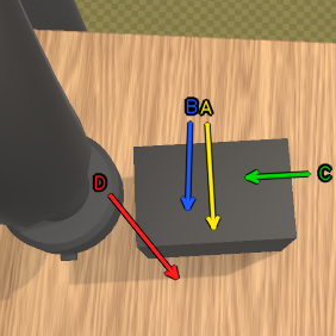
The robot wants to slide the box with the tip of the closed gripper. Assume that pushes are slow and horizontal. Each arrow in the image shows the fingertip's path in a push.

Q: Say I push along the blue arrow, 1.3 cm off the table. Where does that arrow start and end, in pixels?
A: From [190, 123] to [187, 208]

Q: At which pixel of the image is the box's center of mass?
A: [213, 202]

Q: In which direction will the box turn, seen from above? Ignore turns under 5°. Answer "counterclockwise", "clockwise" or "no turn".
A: counterclockwise
